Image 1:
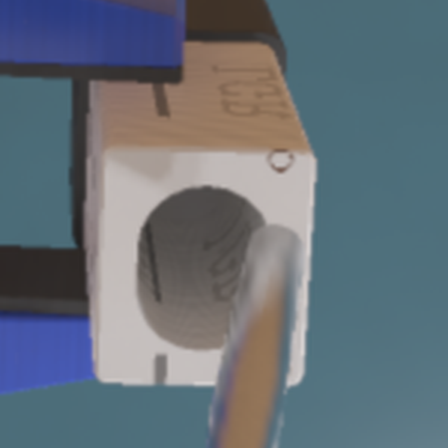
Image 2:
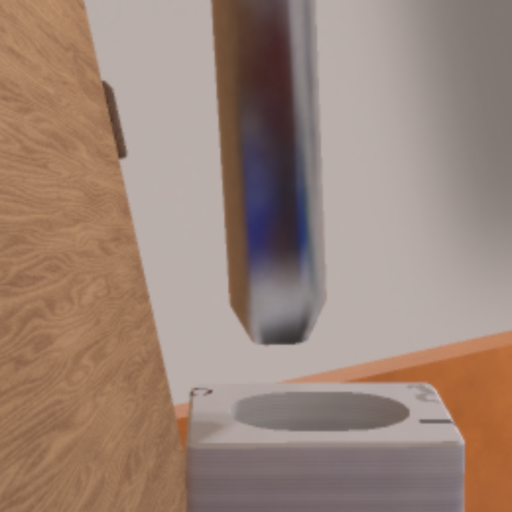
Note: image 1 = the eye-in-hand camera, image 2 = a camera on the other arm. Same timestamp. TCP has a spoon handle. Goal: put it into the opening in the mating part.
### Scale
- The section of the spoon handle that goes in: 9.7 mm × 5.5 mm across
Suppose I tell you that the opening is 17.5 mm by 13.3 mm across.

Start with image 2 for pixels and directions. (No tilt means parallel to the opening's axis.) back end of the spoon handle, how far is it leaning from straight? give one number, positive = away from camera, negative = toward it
-10°

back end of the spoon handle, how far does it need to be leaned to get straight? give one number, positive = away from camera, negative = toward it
+10°

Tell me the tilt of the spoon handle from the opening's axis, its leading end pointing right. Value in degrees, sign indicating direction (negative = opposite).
3

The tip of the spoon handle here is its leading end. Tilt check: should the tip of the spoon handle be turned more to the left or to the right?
left

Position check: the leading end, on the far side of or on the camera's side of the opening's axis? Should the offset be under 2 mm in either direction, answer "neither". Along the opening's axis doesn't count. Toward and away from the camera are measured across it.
Far side

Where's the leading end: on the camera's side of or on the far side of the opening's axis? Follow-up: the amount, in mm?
6.1 mm to the far side
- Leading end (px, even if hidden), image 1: (275, 259)
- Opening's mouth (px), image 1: (203, 269)
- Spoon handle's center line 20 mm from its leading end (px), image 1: (261, 335)
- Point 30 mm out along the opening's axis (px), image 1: (232, 408)
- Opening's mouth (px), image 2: (318, 410)
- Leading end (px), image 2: (279, 338)
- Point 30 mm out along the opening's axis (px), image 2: (320, 98)
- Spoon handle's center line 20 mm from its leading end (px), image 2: (270, 145)
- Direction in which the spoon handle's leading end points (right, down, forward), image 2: [0.05, 0.95, 0.31]
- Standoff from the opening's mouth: 5.7 mm
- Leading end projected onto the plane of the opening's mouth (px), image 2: (279, 393)
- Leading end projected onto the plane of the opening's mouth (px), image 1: (269, 237)

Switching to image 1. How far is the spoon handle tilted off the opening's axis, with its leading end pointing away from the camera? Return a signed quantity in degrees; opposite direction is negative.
6

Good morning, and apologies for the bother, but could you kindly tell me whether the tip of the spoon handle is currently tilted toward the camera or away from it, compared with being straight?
Away

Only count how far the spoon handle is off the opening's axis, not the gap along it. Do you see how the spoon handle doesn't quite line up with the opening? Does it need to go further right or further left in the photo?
It needs to go further left.

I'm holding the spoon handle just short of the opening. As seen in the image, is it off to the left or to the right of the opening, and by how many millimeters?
To the right, 7.0 mm
